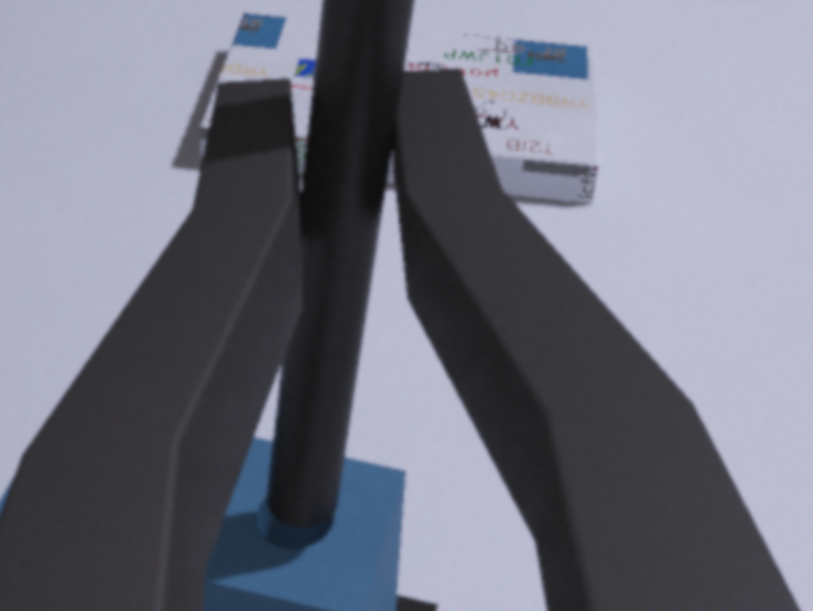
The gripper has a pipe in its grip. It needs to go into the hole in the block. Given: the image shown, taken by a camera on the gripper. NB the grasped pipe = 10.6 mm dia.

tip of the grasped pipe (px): (302, 499)
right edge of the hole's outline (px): (333, 514)
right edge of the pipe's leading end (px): (338, 501)
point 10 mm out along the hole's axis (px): (294, 472)
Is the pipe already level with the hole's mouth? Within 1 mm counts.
no
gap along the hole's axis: 7 mm
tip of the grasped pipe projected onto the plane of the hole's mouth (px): (302, 529)
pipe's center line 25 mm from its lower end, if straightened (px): (302, 382)
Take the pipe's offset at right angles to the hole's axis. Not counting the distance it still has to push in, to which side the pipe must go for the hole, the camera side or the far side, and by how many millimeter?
To the far side, 3 mm.
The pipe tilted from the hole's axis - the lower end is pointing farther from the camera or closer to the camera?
closer
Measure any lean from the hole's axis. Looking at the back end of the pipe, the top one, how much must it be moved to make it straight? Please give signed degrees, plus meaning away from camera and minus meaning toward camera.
-5°
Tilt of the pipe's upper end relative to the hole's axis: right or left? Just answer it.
right
